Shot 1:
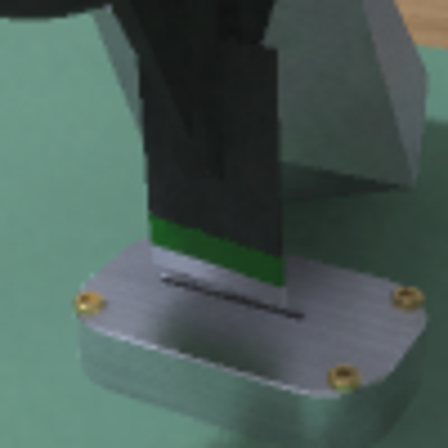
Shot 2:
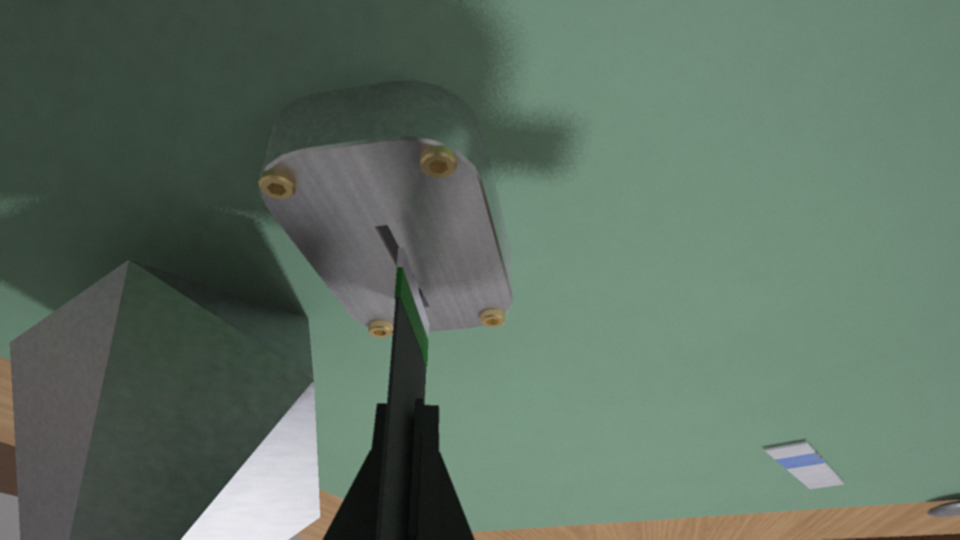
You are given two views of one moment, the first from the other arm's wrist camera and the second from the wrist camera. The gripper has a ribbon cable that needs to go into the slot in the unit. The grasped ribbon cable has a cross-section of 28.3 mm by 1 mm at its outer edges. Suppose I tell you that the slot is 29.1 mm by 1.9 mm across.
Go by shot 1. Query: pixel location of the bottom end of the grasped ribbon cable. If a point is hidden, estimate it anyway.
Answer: [216, 282]
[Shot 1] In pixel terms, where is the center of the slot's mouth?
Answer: [230, 296]
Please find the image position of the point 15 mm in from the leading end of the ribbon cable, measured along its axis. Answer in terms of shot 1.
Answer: [212, 210]
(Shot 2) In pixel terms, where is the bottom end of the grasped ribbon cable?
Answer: [415, 289]
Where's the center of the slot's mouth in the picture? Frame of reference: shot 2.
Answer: [405, 270]
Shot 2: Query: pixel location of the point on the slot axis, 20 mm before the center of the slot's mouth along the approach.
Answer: [398, 364]
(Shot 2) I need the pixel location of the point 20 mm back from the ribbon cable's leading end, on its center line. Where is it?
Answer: [409, 386]
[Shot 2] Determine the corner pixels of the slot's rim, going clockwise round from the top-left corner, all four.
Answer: [376, 227], [386, 225], [428, 306], [420, 307]
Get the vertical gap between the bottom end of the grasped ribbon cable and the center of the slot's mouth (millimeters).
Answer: 3.6
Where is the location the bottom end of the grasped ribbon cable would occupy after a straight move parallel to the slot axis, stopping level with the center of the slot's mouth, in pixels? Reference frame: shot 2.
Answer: [416, 274]
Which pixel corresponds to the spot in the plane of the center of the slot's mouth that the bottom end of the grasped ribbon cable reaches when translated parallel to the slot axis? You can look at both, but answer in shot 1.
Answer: [217, 299]
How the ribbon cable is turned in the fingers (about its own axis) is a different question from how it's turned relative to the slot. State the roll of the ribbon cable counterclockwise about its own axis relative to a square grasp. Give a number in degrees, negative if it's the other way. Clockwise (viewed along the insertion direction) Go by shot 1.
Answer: 12
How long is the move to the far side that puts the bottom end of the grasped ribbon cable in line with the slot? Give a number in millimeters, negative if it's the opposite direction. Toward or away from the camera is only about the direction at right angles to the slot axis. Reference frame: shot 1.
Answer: 0.7
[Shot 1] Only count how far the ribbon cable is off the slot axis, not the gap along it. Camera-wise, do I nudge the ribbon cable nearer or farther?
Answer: farther
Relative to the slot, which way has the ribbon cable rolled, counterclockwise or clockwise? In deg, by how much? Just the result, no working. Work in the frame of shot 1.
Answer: 6° clockwise
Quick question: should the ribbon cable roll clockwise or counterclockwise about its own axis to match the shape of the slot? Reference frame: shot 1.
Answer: Counterclockwise
